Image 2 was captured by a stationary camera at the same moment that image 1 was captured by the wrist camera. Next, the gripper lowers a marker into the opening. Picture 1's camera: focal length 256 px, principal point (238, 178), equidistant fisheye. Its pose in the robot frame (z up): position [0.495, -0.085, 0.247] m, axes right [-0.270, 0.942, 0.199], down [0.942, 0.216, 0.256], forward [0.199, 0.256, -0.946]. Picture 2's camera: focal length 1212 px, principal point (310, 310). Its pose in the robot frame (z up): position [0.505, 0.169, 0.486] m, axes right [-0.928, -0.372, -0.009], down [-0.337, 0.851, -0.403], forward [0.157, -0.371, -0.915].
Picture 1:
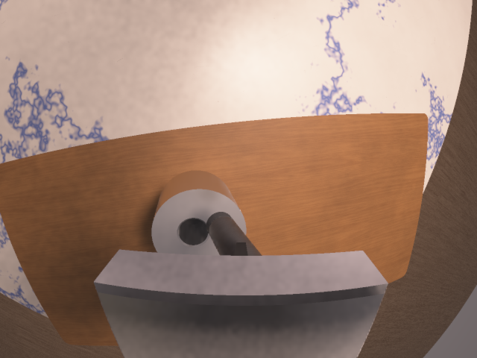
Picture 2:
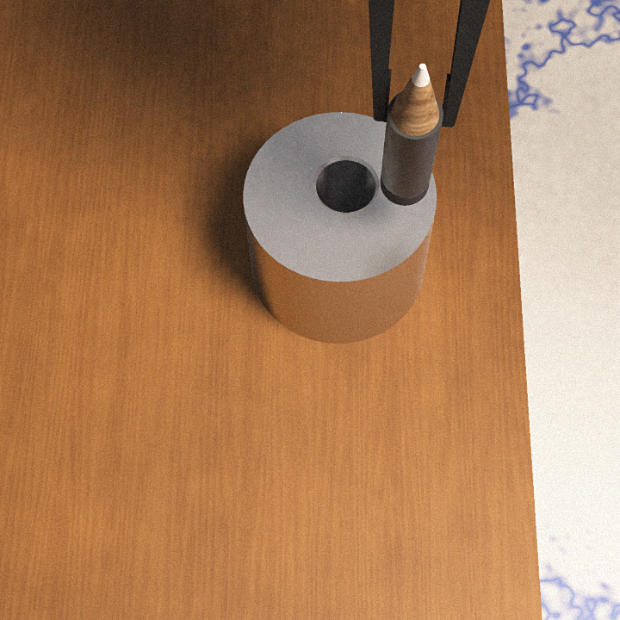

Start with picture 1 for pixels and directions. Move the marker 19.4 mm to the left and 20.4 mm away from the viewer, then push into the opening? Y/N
No. Swing the marker's back end 7° to the left, pivoting on its leading end. Then make that move, and slide it straight in.
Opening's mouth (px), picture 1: (193, 233)
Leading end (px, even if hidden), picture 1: (219, 224)
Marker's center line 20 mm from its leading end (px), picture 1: (228, 237)
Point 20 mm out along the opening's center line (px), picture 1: (194, 245)
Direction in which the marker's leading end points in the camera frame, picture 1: [-0.32, -0.24, 0.92]
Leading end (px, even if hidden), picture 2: (404, 183)
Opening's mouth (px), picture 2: (346, 184)
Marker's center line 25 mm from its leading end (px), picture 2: (408, 156)
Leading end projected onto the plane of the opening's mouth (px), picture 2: (399, 226)
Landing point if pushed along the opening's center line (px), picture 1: (213, 205)
